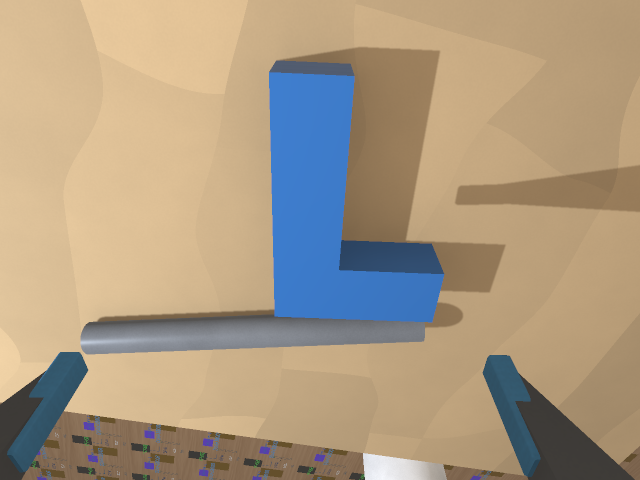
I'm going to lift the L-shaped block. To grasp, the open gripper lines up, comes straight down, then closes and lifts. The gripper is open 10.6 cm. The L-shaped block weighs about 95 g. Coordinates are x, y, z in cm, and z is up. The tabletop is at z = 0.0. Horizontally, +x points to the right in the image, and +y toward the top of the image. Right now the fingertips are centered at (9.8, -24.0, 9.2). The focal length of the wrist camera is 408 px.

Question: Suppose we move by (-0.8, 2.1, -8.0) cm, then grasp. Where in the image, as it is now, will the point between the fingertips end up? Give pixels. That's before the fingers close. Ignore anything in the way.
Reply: (278, 172)

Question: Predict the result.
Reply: It's held firmly, and lifts cleanly.

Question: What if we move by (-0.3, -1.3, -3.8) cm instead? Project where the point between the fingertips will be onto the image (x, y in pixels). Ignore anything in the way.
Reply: (285, 304)

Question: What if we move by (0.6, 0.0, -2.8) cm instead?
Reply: (311, 293)
